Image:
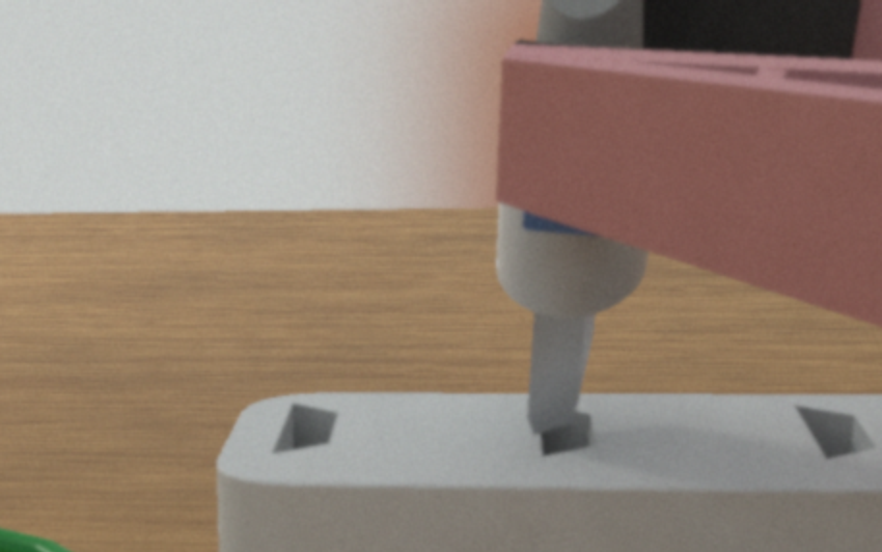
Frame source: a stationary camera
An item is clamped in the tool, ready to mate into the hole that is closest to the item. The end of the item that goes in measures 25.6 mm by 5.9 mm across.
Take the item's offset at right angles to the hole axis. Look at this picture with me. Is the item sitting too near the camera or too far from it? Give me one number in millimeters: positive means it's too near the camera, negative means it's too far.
-3.6 mm

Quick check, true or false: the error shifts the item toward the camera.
False

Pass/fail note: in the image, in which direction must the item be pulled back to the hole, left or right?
Right

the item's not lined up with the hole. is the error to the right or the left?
to the left

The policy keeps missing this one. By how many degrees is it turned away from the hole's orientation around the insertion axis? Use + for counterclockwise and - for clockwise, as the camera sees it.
-8°

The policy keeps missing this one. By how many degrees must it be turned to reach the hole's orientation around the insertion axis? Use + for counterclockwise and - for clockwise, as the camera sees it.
8°

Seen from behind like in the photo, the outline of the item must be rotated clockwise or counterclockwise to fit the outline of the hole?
counterclockwise

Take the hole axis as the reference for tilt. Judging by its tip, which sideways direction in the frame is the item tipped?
Left

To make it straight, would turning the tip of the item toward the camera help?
Yes

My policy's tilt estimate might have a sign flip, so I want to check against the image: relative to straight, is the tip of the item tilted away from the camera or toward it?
The tip is tilted away from the camera.

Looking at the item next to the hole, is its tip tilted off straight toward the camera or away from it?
Its tip is tilted off away from the camera.
